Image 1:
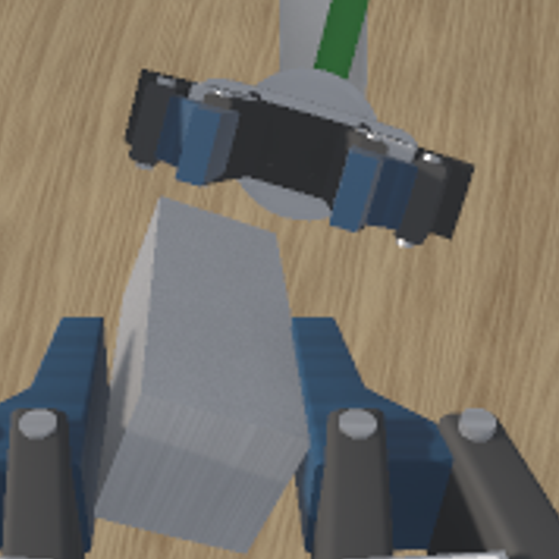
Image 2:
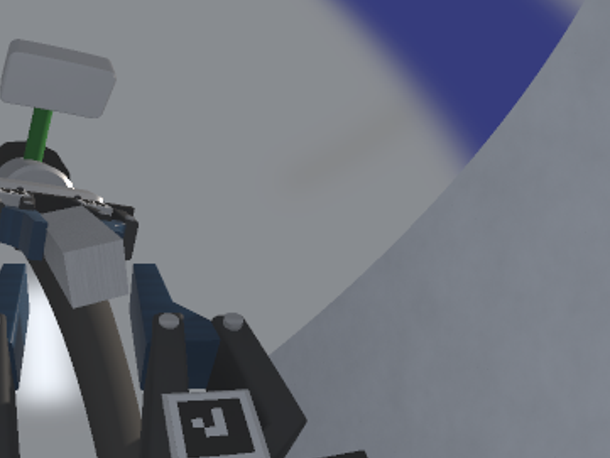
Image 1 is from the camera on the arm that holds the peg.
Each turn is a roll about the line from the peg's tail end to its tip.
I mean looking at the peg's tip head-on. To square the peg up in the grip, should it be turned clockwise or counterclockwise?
clockwise
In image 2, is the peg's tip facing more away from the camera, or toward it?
toward
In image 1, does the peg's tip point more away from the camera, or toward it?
away
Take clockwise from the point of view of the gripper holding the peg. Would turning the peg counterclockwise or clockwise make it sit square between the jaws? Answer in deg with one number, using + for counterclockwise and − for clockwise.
+20
